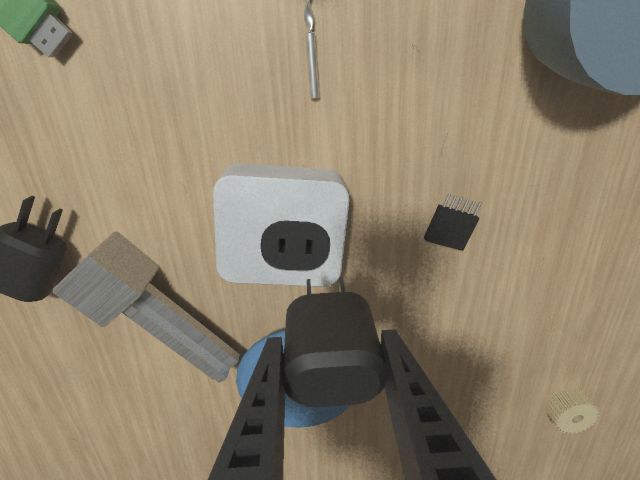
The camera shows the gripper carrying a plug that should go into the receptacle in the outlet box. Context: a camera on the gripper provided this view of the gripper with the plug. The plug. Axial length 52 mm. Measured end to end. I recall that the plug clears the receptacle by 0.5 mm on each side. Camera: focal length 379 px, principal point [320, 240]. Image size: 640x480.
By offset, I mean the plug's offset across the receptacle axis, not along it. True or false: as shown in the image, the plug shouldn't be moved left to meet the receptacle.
False

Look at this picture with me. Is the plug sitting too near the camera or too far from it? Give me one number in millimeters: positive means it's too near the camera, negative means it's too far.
-1.5 mm

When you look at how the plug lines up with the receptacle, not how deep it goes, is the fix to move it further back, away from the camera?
No

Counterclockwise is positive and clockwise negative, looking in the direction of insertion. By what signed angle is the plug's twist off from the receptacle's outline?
+7°
